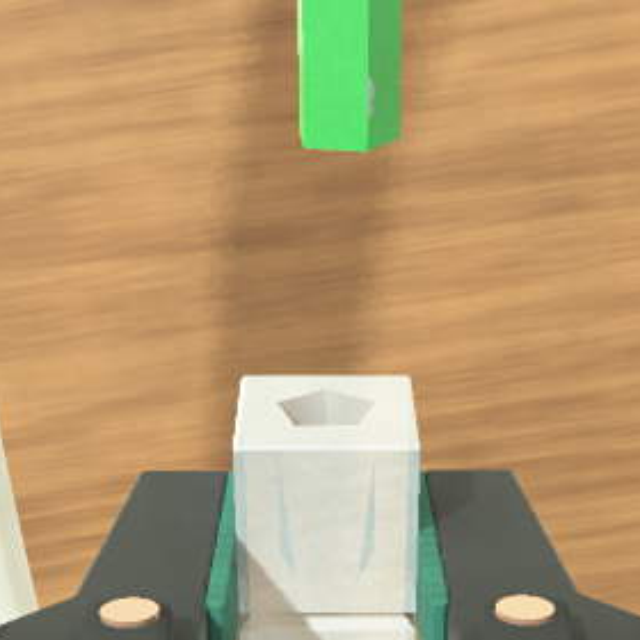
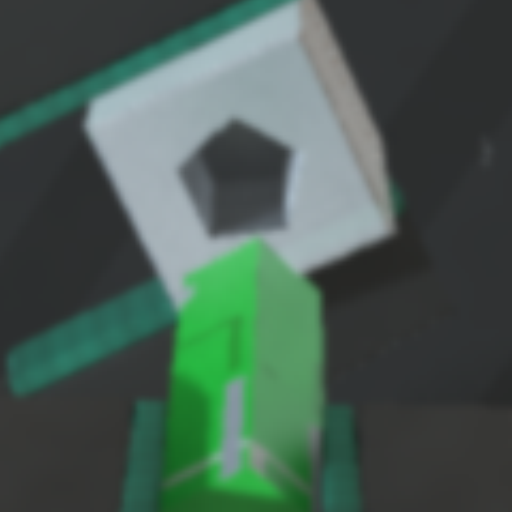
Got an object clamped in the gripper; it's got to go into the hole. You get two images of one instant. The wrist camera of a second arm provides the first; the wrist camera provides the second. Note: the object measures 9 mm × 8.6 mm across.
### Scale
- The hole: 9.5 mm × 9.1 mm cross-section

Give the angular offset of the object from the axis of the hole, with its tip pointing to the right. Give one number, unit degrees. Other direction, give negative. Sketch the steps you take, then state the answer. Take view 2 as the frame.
Tip at [249, 305]
30 mm back along its center line: [242, 465]
If it were straight, that would be at [247, 464]
The difference has a component of 4.6 px to the left
At about 17.79 px/mm, that's 4.6 / 17.79 = 0.3 mm
Its back end leans asin(0.3 / 30) = 1° that way, so its tip points to the right
Answer: 1
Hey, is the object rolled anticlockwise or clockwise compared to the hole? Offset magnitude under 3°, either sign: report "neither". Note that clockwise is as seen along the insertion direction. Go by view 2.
clockwise
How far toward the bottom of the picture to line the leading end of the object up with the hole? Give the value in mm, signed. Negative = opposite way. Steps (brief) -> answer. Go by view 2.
Tip at [249, 305], hole at [241, 181]
Gap along the axis ≈ 25.4 mm
Pushed straight in, it lands at [251, 203]
Its miss has a component of 21.9 px toward the bottom of the picture
Scale that way ≈ 13.11 px/mm
Offset = 21.9 / 13.11 = 1.7 mm
Answer: -1.7
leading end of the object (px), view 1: [345, 139]
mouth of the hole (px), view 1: [326, 408]
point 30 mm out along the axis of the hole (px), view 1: [324, 85]
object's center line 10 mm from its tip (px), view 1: [345, 19]
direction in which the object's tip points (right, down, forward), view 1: [0.00, 0.87, 0.48]
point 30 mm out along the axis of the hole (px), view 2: [238, 301]
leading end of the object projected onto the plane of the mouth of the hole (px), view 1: [345, 408]
